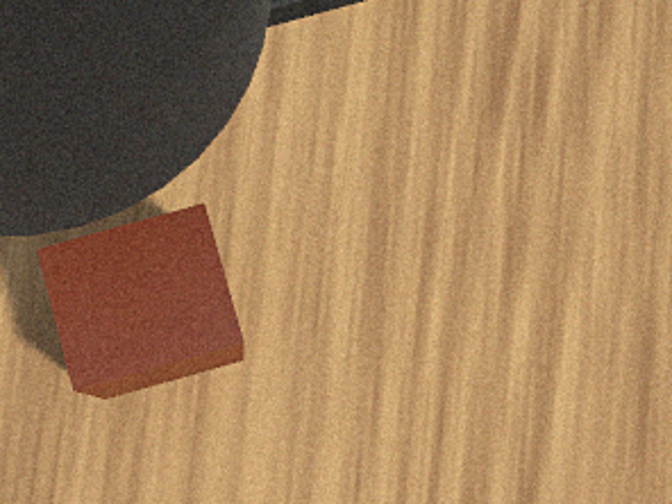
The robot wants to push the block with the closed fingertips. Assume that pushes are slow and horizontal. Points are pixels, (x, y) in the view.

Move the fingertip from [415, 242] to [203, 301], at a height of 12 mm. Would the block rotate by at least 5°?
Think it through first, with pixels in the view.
In the view, it goes mostly left.
The center of mass is at [150, 310]. Projected to the push's height, it's at [154, 315].
The push's line passes through the center of mass.
Pushing left, through the center of mass, slides it with almost no turn.
Answer: No.
